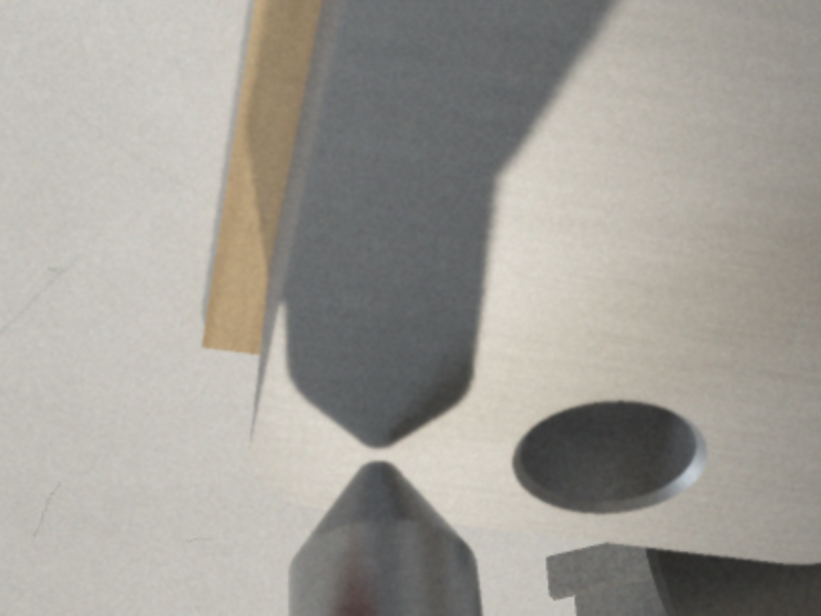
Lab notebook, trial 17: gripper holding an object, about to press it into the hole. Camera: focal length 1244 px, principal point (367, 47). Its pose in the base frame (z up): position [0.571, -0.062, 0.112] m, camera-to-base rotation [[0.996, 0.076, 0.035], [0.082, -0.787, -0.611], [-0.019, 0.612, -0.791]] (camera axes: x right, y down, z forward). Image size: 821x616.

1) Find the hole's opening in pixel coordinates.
(609, 460)
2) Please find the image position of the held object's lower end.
(377, 472)
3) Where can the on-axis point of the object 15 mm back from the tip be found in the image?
(384, 603)
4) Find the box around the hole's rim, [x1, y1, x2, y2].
[521, 406, 698, 509]
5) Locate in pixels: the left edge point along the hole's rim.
(521, 463)
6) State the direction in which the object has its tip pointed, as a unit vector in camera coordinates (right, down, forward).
[-0.04, -0.61, 0.79]
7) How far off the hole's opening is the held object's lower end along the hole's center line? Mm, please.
3 mm
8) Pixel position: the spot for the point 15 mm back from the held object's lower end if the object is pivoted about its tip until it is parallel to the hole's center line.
(376, 603)
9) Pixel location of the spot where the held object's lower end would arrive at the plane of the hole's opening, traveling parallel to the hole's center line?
(378, 451)
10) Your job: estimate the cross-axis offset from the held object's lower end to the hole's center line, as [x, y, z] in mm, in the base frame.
[25.8, 1.2, 0.0]
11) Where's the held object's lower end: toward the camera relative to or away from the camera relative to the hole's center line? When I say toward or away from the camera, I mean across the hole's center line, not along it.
Toward
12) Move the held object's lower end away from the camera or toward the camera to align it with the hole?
Away
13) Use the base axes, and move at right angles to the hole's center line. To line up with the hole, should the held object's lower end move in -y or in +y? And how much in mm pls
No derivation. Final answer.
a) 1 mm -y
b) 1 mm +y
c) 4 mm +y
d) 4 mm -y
b
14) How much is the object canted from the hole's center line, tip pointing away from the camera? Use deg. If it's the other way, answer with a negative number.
0
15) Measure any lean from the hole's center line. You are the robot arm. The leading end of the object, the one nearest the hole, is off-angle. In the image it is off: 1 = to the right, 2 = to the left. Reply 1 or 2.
2
